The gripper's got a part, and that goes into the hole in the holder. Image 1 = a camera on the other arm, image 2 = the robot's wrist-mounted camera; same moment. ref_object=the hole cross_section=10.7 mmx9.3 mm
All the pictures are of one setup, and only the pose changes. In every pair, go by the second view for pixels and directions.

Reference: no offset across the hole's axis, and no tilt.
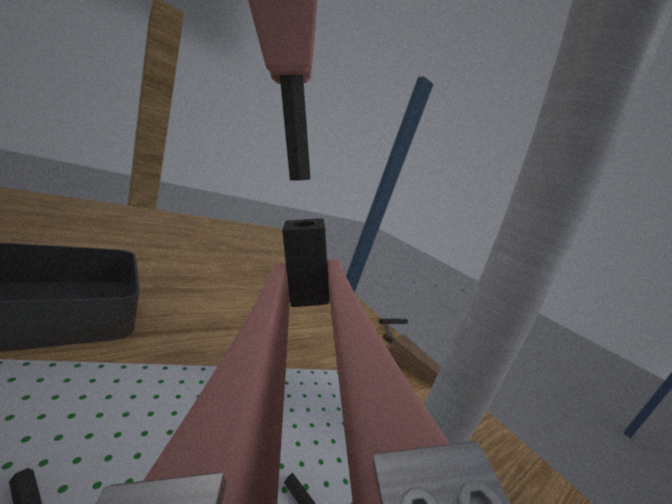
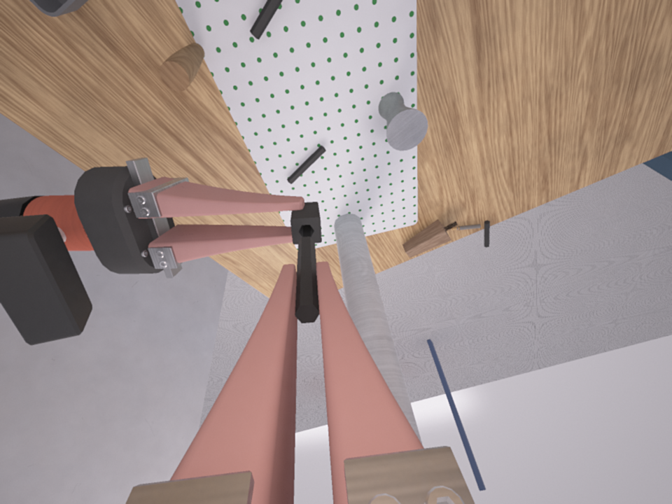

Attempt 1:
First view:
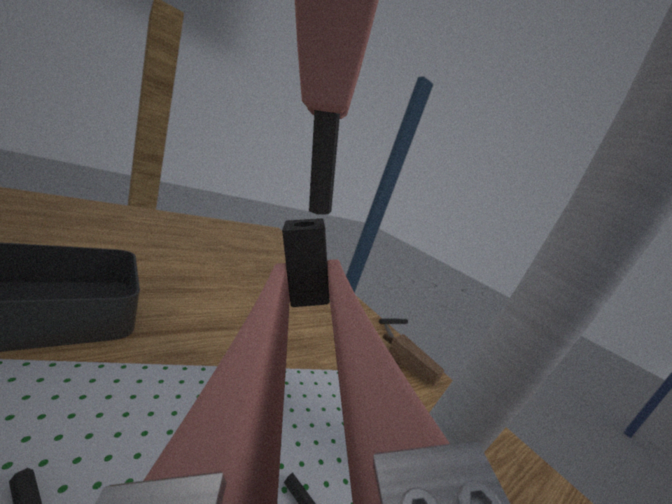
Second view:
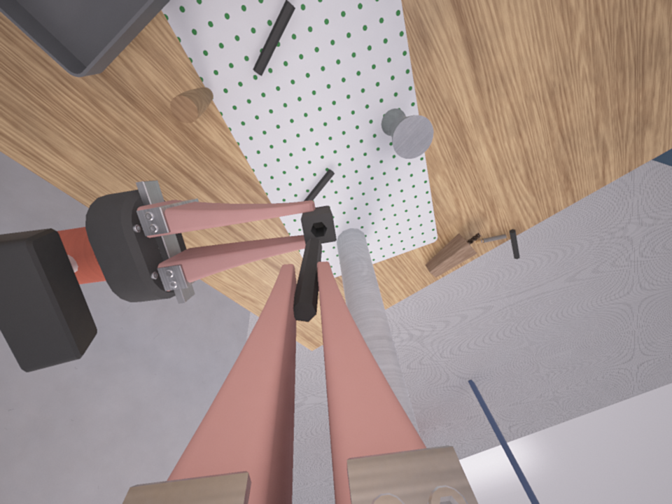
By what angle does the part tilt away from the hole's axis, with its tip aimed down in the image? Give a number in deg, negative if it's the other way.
-8
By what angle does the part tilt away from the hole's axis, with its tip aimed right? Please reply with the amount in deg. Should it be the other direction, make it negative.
3
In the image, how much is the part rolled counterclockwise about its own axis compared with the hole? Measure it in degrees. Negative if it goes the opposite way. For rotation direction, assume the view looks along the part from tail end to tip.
-19

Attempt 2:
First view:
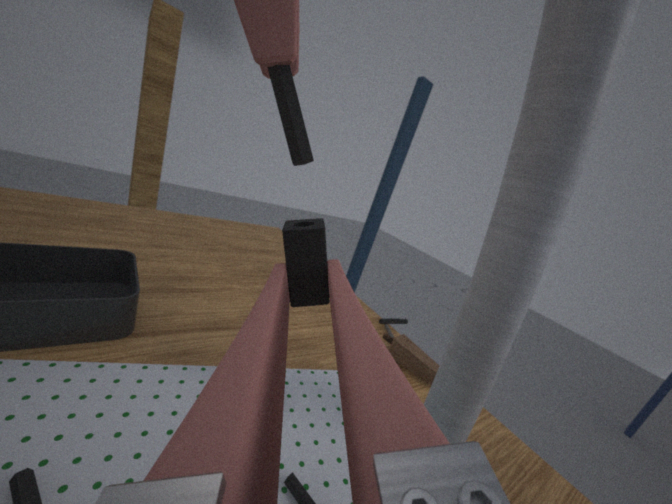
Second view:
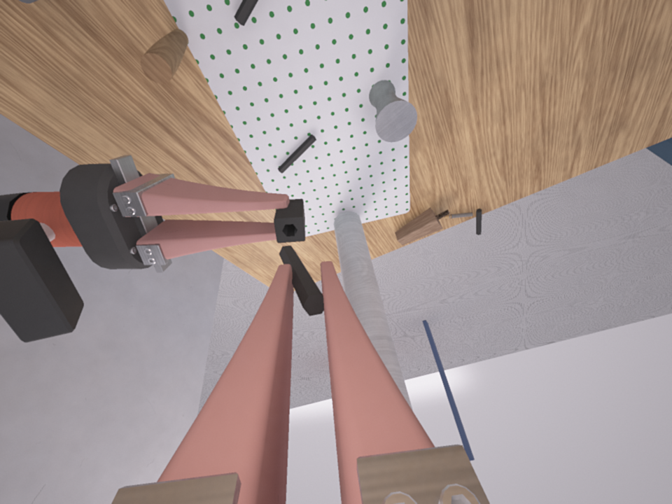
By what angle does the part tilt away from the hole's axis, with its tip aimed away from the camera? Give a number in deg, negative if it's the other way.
13
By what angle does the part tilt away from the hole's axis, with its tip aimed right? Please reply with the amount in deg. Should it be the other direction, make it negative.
-11
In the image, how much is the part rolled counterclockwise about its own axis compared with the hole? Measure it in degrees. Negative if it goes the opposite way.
-3

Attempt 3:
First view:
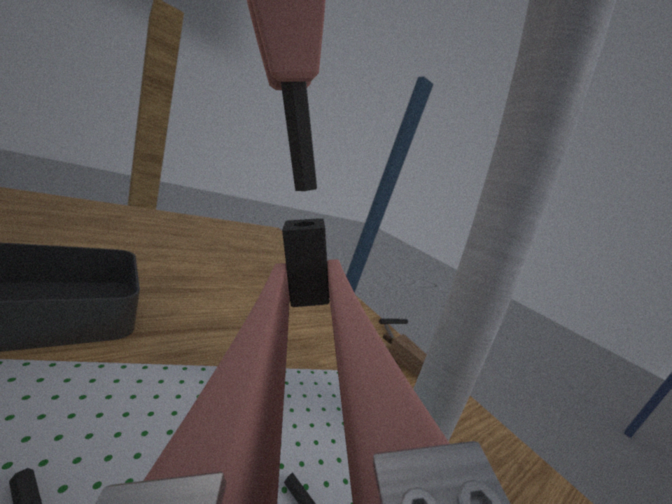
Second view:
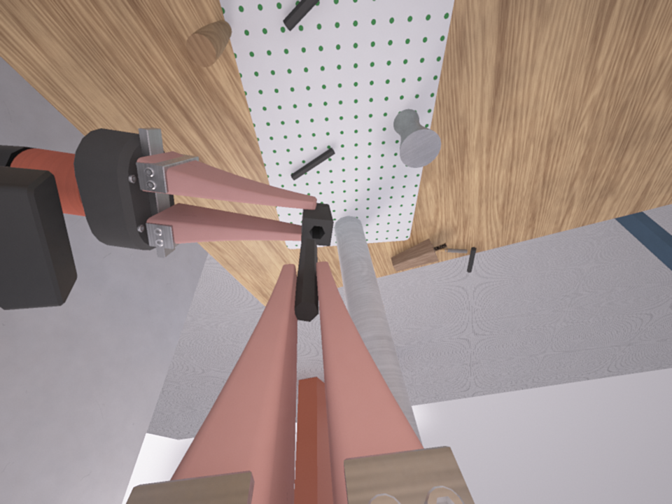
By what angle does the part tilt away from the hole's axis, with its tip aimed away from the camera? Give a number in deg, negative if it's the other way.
3
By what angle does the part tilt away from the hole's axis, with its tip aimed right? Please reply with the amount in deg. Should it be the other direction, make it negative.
2
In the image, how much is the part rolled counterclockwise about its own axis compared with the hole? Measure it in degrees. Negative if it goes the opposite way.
-5

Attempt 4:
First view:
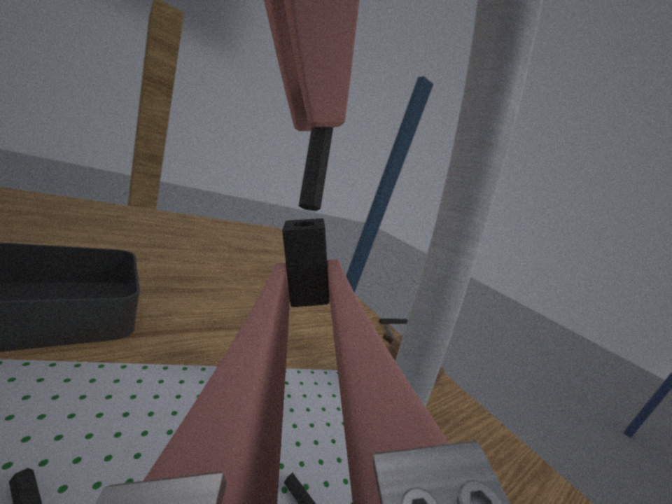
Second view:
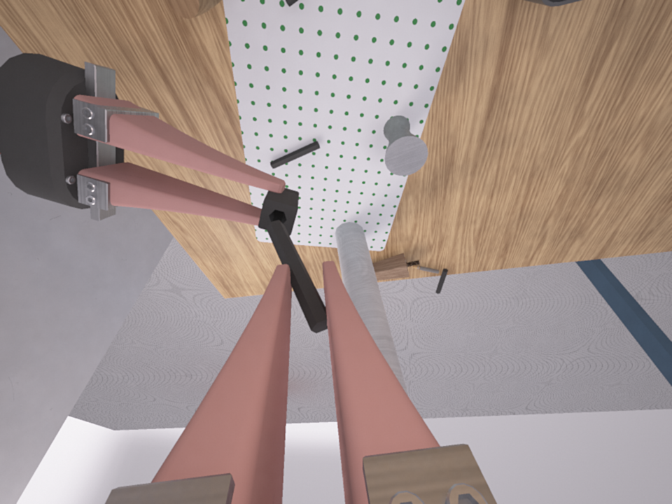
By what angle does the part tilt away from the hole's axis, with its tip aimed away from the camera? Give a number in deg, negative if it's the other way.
-14
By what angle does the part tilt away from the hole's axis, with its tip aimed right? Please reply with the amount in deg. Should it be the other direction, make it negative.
-26
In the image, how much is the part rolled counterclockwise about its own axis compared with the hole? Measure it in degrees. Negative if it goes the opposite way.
20
